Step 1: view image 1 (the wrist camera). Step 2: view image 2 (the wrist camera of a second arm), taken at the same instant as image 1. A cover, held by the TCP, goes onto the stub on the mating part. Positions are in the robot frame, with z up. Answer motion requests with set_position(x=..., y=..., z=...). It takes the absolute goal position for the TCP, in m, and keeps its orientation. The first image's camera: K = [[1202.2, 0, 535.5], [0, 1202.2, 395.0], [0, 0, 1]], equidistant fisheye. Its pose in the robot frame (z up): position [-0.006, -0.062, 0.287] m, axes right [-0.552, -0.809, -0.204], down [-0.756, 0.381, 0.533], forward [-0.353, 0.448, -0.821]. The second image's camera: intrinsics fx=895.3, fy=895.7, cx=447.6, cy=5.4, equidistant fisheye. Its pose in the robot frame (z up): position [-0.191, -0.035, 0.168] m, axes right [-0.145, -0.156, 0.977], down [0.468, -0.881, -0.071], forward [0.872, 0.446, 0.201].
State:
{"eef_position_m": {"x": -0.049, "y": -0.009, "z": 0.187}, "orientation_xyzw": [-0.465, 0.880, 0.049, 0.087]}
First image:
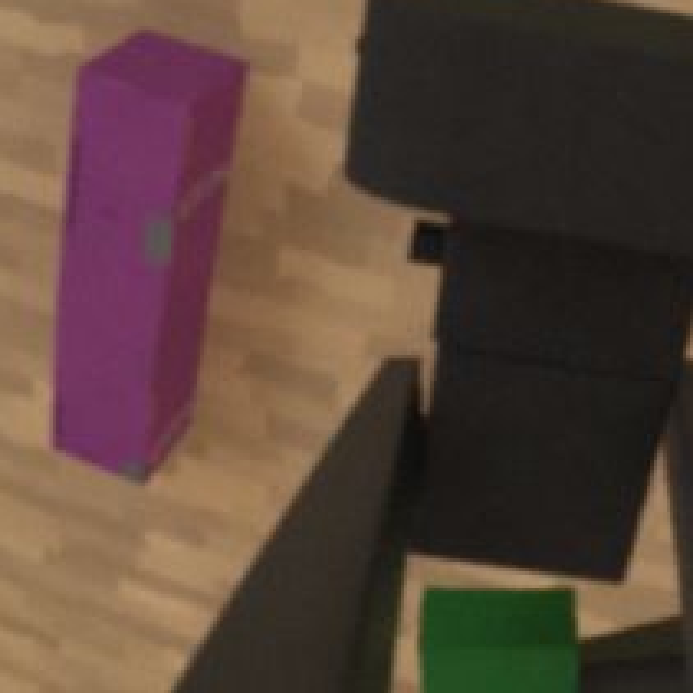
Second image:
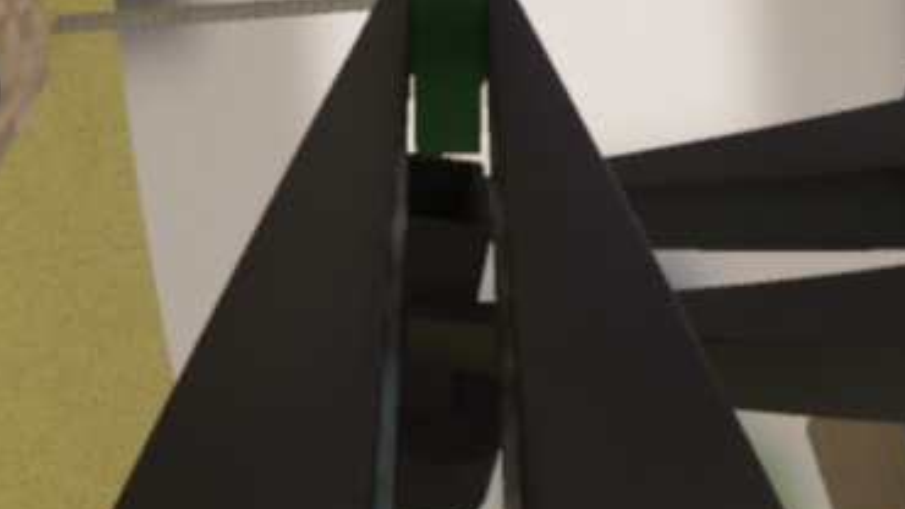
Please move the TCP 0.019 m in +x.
set_position(x=-0.030, y=-0.009, z=0.187)
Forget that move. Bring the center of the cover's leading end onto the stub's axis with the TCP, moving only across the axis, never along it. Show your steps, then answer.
Now at {"x": -0.049, "y": -0.009, "z": 0.187}
Move by {"x": 0.001, "y": 0.002, "z": 0.001}
x: -0.049 + 0.001 = -0.048
y: -0.009 + 0.002 = -0.007
z: 0.187 + 0.001 = 0.188
=> set_position(x=-0.048, y=-0.007, z=0.188)
